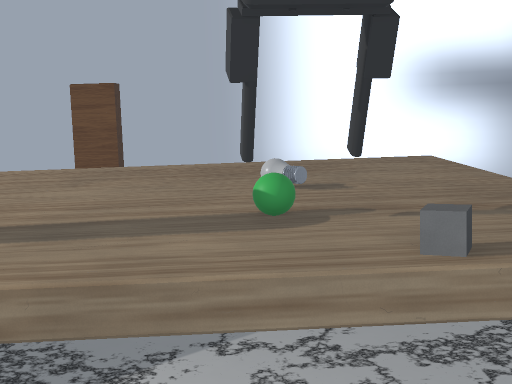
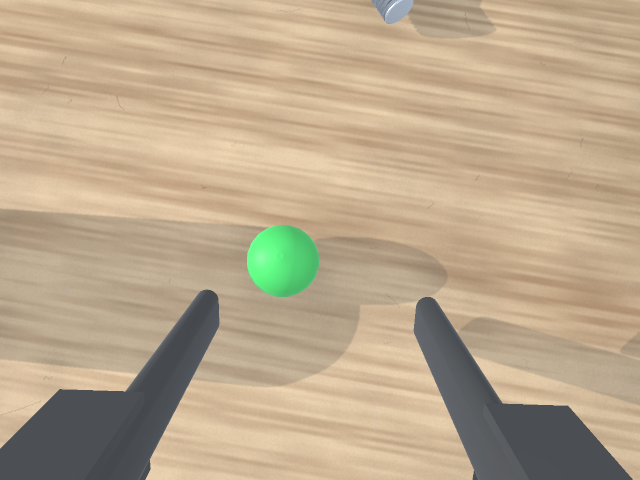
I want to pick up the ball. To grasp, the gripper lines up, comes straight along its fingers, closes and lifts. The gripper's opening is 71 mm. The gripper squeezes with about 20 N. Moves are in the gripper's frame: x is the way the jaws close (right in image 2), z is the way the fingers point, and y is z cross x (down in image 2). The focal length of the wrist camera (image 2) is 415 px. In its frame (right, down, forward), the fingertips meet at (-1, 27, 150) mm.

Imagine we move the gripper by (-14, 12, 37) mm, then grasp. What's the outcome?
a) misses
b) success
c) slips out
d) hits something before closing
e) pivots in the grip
c
